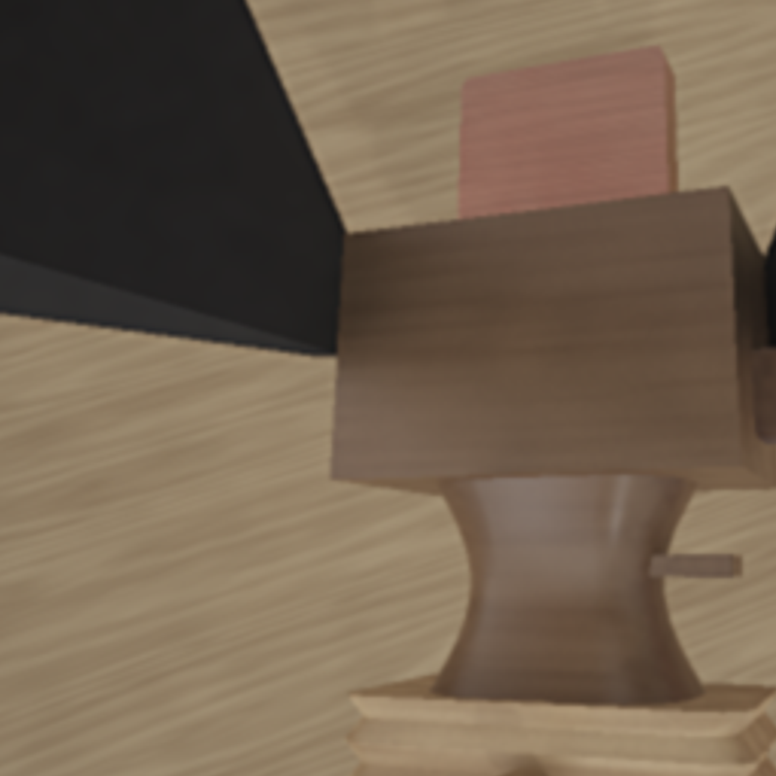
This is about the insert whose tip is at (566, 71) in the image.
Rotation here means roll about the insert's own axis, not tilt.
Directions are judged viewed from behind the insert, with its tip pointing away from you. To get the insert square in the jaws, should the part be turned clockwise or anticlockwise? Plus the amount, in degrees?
19° clockwise
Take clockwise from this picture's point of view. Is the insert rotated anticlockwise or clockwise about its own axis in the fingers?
Anticlockwise
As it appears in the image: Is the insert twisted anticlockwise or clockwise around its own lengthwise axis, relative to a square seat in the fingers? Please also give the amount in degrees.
19° anticlockwise
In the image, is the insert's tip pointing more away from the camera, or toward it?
Away
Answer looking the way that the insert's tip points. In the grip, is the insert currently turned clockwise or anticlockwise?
Anticlockwise
